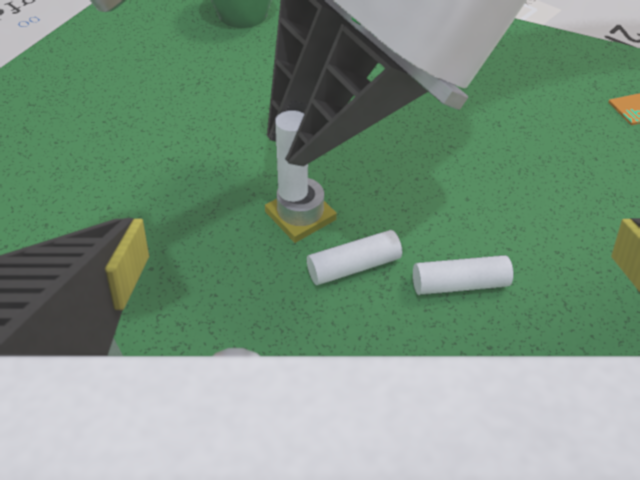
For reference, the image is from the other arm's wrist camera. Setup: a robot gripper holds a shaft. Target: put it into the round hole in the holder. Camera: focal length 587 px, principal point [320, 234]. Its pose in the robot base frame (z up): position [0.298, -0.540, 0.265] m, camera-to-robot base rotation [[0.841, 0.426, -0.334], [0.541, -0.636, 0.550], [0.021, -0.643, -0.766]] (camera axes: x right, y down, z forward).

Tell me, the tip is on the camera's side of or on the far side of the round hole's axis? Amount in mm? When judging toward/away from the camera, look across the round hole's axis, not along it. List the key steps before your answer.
Tip at [293, 191], round hole at [300, 193]
Gap along the axis ≈ 2.0 mm
Pushed straight in, it lands at [293, 193]
Its miss has a component of 0.0 px towards the camera
Scale that way ≈ 1.42 px/mm
Offset = 0.0 / 1.42 = 0.0 mm
=> 0.0 mm

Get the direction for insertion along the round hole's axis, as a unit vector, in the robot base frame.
[0.00, 0.00, -1.00]

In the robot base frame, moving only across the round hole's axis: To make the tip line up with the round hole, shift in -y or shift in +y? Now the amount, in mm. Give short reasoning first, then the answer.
Move right ≈ 3.7 mm, along [0.82, 0.57, 0.00]
Move away from the camera ≈ 0.0 mm, along [-0.57, 0.82, 0.00]
y: 3.7 × 0.57 + 0.0 × 0.82 = 2.1 mm
=> +y, 2.1 mm

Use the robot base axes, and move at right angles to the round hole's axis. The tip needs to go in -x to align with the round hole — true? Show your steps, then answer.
Move right ≈ 3.7 mm, along [0.82, 0.57, 0.00]
Move away from the camera ≈ 0.0 mm, along [-0.57, 0.82, 0.00]
x: 3.7 × 0.82 + 0.0 × -0.57 = 3.0 mm
=> no

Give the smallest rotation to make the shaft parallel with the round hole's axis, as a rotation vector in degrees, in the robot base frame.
[1, 1, 0]

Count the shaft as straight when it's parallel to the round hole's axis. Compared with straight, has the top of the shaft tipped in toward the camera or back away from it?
It has tipped 2 degrees back away from the camera.

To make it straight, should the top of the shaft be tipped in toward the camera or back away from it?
It should be tipped 2 degrees in toward the camera.

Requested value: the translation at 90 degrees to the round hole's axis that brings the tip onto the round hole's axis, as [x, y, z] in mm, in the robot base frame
[3.1, 2.2, 0.0]
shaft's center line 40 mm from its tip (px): [292, 127]
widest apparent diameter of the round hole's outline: 30 px
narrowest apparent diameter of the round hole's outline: 21 px
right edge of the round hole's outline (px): [315, 193]
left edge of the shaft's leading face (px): [278, 191]
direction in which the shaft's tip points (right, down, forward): [-0.02, 0.66, 0.75]
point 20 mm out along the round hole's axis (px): [300, 164]
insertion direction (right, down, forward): [-0.02, 0.64, 0.77]
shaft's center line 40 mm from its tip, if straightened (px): [291, 129]
